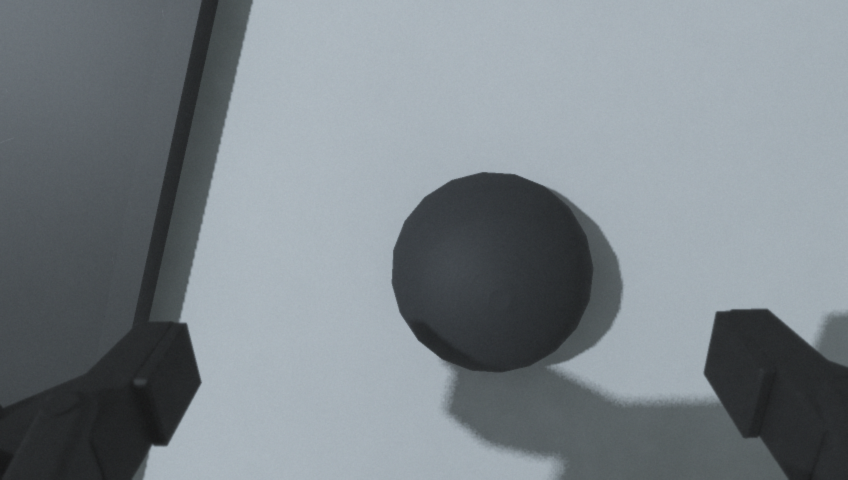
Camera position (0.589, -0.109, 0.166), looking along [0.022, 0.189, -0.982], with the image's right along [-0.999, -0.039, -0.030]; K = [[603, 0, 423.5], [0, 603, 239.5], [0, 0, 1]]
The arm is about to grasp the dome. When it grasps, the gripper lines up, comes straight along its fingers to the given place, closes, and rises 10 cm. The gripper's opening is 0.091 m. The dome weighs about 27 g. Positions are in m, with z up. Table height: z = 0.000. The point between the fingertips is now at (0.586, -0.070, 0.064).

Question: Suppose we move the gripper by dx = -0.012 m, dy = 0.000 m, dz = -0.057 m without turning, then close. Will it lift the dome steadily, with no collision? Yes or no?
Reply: Yes

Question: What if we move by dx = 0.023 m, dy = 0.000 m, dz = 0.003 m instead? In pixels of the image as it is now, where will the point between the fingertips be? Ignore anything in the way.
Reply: (315, 347)

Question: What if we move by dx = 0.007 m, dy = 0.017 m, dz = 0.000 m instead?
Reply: (407, 433)

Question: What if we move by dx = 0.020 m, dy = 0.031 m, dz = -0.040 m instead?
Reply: (362, 402)

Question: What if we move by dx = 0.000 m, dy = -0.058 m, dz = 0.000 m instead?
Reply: (465, 1)

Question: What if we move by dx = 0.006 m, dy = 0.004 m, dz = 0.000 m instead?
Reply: (413, 368)

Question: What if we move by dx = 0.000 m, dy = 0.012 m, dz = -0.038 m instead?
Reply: (444, 336)

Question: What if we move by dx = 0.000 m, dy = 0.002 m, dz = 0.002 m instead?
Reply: (444, 363)
